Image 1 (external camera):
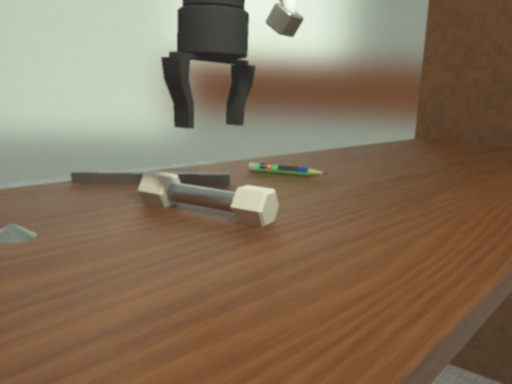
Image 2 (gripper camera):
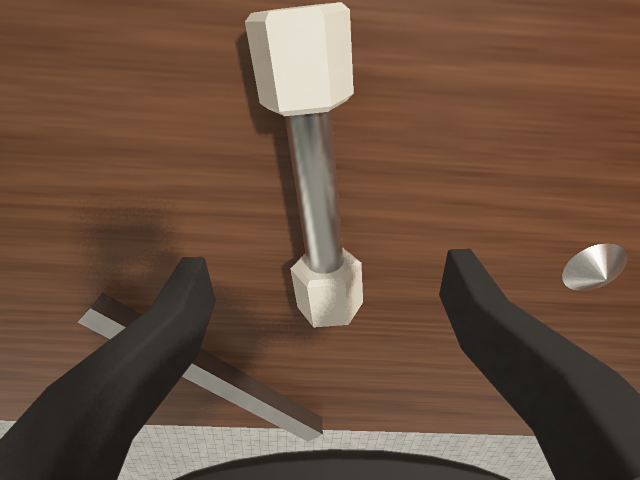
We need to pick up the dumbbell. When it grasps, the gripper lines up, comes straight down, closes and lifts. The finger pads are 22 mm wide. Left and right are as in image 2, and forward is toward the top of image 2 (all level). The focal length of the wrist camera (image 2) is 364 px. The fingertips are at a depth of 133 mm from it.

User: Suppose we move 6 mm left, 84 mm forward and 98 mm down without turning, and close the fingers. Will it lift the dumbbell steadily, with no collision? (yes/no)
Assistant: no
